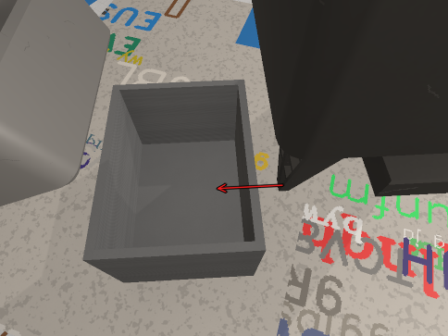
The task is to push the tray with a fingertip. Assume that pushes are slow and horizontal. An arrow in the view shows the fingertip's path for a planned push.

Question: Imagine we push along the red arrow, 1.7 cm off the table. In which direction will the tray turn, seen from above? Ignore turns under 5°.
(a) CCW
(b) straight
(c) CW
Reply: b
